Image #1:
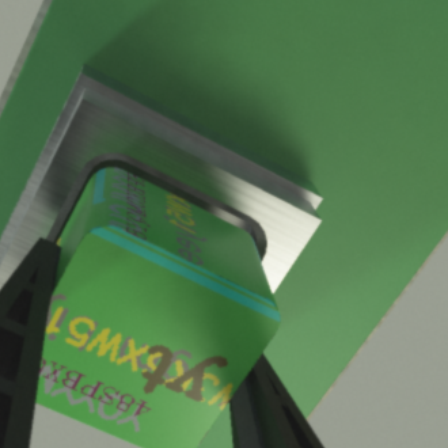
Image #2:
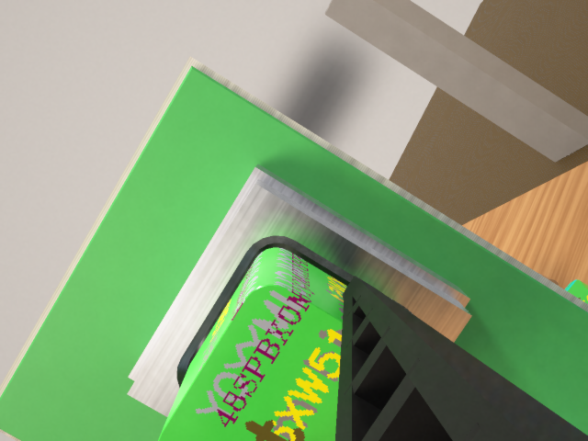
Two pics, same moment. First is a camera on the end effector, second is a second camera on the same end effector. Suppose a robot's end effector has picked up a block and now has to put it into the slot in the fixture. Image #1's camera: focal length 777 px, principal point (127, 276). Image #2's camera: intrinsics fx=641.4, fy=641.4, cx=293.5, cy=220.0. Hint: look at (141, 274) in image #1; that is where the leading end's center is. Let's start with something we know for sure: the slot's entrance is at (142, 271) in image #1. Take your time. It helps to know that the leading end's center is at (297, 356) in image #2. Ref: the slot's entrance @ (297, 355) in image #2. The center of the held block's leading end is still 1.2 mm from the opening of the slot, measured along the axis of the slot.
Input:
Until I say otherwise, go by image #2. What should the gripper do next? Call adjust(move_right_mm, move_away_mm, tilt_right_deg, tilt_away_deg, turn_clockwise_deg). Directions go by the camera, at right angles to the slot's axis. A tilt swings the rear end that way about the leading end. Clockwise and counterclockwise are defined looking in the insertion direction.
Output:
adjust(0.1, 0.2, 0, 0, 0)
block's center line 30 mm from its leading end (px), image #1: (142, 345)
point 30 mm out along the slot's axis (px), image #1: (143, 341)
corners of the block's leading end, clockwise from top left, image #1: (100, 158), (264, 239), (176, 376), (23, 308)
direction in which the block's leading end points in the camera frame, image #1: [0.01, -0.43, 0.90]
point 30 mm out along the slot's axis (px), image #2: (298, 415)
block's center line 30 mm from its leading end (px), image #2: (298, 417)
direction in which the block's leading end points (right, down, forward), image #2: [0.00, -0.15, 0.99]
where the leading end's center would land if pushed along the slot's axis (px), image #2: (297, 354)
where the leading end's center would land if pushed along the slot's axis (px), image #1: (141, 272)
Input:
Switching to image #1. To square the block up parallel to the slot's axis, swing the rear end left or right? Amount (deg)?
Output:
0°
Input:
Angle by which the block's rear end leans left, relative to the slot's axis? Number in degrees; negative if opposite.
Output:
0
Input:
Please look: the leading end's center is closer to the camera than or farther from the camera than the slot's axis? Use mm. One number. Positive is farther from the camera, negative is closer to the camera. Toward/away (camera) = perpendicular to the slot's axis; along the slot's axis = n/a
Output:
0.1
